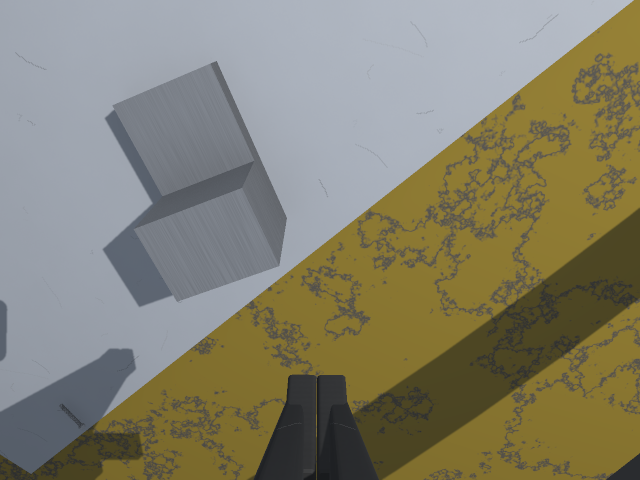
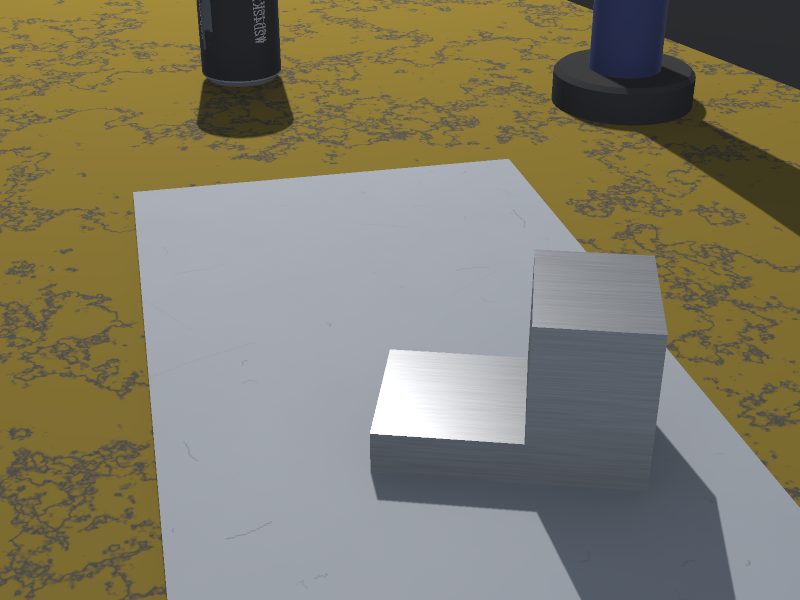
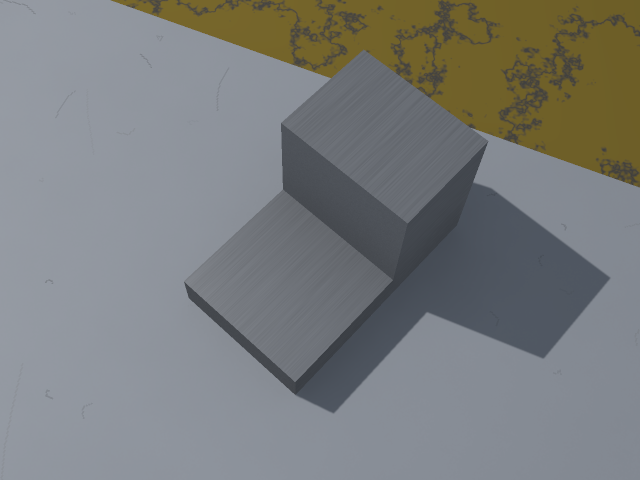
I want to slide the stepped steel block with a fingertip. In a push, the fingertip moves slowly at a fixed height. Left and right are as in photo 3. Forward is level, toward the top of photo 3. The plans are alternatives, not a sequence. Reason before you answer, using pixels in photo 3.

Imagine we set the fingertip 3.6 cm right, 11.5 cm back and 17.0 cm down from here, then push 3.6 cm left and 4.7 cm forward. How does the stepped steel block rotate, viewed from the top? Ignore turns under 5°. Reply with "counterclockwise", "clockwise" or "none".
Center of mass: (354, 206)
Path: (380, 390) to (282, 268)
Looking along the push, its line passes 3.2 cm left of the center of mass.
Pushing on the left turns it clockwise.
Answer: clockwise

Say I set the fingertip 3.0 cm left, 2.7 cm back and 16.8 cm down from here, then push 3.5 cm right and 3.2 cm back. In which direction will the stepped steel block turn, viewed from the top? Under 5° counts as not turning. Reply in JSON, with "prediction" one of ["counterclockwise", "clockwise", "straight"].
Center of mass: (354, 206)
Path: (206, 171) to (293, 245)
Looking along the push, its line passes 2.2 cm right of the center of mass.
Pushing on the right turns it counterclockwise.
Answer: {"prediction": "counterclockwise"}

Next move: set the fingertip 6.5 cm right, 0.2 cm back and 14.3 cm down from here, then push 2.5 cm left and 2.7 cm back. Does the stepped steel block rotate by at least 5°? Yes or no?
Center of mass: (354, 206)
Path: (451, 87) to (391, 146)
Looking along the push, its line passes 0.4 cm right of the center of mass.
That leaves almost no lever to turn it.
Answer: No
